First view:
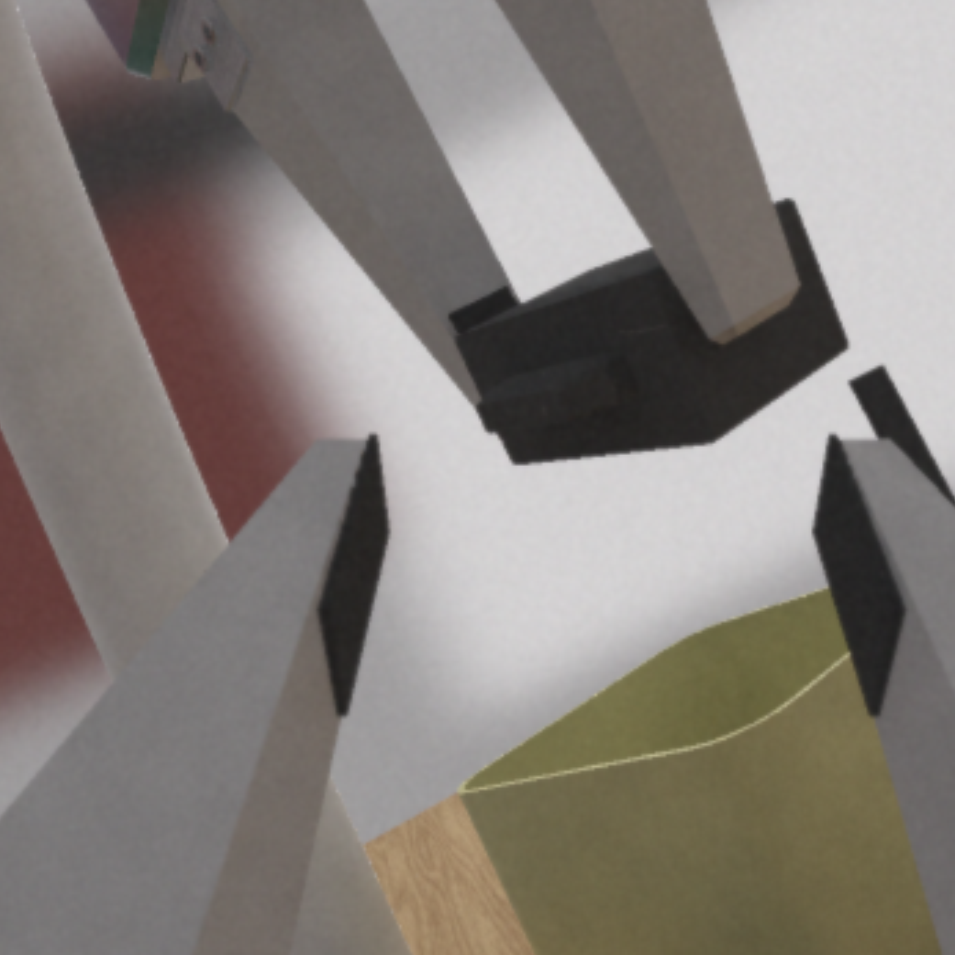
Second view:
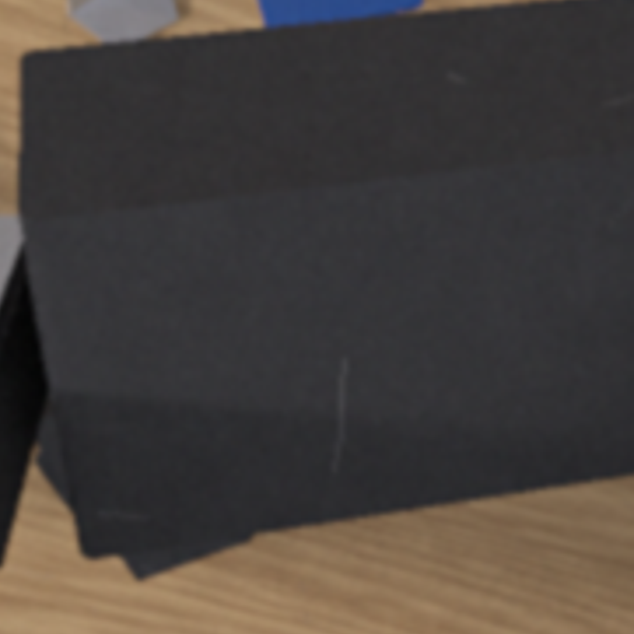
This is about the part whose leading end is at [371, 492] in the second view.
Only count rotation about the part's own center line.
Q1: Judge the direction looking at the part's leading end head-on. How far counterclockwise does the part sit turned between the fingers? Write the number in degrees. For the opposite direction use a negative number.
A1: -11

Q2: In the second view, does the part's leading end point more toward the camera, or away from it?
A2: away

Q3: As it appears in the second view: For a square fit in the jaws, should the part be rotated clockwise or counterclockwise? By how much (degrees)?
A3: 11 degrees clockwise

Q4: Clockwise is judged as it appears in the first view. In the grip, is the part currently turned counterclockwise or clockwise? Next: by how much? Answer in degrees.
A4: 11 degrees clockwise
